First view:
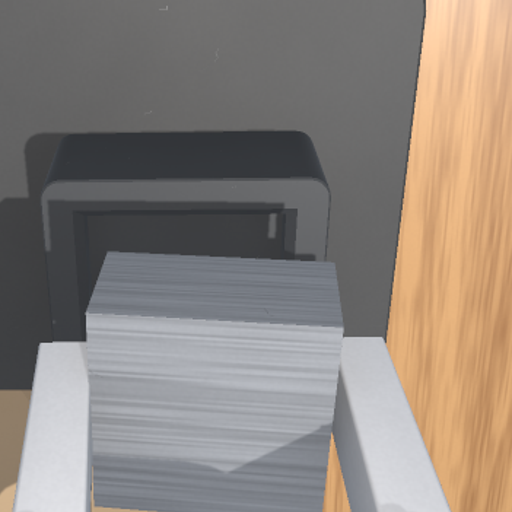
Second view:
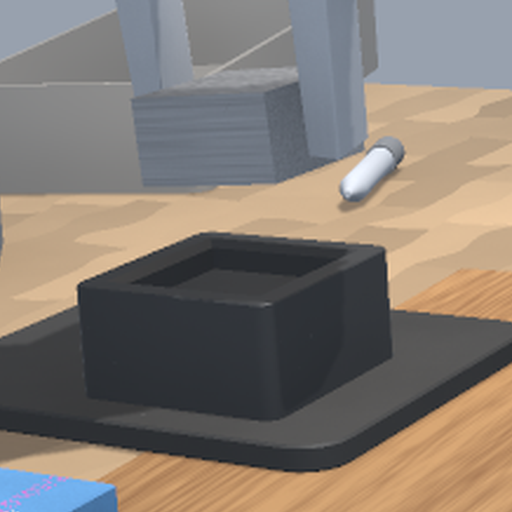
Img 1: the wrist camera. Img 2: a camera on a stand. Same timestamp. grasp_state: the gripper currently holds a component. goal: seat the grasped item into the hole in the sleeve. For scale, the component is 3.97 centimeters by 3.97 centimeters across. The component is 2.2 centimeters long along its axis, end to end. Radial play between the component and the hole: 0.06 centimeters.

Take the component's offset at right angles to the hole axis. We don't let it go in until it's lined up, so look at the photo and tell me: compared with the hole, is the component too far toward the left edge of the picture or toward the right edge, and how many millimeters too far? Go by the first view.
Toward the right edge, 5.9 mm
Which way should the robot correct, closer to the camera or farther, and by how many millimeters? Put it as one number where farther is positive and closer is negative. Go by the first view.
+4.0 mm
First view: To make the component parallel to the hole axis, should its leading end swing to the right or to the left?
left
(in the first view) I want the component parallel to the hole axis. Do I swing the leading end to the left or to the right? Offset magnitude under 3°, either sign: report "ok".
left
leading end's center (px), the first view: [215, 352]
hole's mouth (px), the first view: [184, 307]
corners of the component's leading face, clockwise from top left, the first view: [107, 251], [334, 262], [315, 445], [112, 430]
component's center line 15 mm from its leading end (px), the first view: [211, 399]
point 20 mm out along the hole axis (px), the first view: [184, 359]
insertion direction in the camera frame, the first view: [0.04, -0.49, 0.87]
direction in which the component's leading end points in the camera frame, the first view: [0.13, -0.48, 0.87]
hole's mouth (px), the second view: [233, 265]
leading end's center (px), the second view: [255, 168]
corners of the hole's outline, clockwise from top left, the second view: [117, 279], [211, 240], [346, 251], [256, 293]
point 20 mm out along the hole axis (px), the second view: [227, 186]
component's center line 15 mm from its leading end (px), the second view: [247, 109]
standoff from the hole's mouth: 0.0239 m
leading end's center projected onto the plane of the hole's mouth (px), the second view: [261, 263]
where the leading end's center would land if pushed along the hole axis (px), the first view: [212, 290]
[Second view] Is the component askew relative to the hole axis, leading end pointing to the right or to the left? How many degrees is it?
4° right
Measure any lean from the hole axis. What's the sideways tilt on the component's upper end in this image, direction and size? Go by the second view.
Left, 4°
